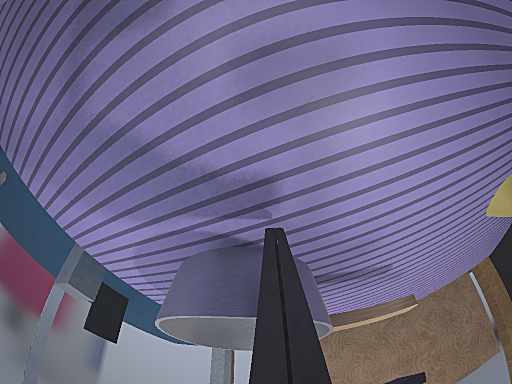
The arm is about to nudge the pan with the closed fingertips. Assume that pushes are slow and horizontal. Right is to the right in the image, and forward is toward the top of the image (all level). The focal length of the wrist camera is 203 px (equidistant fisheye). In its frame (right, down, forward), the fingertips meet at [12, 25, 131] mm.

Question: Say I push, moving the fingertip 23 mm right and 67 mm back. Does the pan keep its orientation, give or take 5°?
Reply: No.

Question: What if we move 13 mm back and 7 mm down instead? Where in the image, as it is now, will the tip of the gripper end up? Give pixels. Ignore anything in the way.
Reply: [272, 233]

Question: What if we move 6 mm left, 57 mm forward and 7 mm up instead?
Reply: [269, 157]

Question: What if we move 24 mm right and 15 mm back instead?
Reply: [305, 243]

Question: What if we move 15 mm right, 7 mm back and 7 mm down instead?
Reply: [293, 228]
